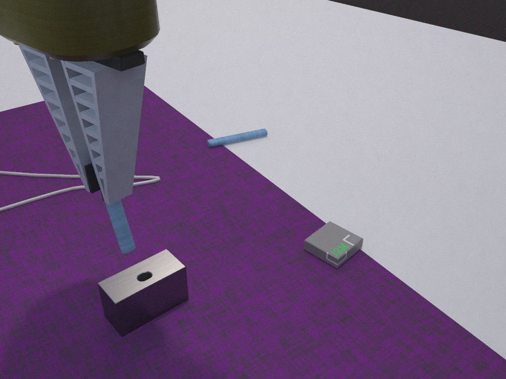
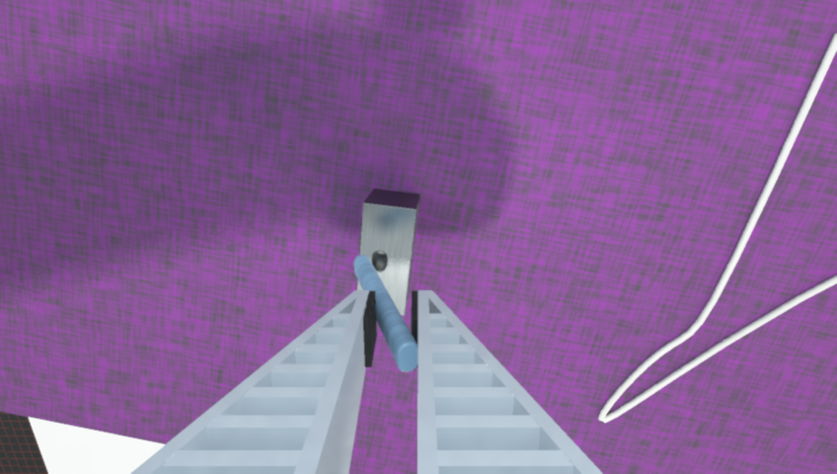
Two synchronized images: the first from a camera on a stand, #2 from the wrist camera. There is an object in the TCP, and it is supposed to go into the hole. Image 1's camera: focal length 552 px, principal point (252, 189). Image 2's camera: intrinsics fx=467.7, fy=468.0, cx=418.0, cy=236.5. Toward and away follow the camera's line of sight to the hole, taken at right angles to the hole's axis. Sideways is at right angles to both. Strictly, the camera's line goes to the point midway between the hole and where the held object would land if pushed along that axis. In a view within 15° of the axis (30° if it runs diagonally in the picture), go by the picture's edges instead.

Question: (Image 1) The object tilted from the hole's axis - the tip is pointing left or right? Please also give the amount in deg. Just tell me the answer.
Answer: 8 degrees right
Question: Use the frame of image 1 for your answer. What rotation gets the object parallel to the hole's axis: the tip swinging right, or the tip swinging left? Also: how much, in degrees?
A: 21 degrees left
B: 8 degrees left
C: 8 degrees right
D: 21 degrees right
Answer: B
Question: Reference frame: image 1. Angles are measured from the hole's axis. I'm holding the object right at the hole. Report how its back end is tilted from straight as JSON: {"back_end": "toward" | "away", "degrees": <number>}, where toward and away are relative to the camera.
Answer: {"back_end": "away", "degrees": 20}
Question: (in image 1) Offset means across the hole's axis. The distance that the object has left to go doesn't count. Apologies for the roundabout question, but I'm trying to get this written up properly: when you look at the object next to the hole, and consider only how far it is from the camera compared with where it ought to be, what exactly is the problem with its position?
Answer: It's too close to the camera
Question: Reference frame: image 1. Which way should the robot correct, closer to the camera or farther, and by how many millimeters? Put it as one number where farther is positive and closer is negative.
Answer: +7 mm
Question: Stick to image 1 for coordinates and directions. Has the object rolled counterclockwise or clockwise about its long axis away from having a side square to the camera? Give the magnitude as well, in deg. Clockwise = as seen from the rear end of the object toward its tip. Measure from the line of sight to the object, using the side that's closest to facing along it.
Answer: 26 degrees counterclockwise
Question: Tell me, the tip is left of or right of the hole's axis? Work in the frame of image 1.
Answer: left
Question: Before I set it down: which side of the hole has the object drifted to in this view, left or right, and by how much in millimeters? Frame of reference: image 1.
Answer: Left, 7 millimeters
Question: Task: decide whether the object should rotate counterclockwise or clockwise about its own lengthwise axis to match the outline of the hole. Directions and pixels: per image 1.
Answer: clockwise
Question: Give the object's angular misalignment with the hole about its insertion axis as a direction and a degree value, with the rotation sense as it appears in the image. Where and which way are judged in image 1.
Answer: anticlockwise 6 deg
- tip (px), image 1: (128, 250)
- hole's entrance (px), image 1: (144, 276)
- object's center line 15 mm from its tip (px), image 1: (121, 227)
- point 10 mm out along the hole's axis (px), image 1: (142, 264)
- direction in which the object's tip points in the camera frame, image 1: [0.23, 0.93, 0.30]
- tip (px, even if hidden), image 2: (361, 265)
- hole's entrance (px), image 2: (379, 261)
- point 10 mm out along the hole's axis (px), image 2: (375, 270)
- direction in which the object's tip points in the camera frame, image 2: [-0.31, -0.34, 0.89]
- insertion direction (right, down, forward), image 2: [0.06, -0.31, 0.95]
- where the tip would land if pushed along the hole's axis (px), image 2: (373, 241)
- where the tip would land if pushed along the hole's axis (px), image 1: (134, 285)
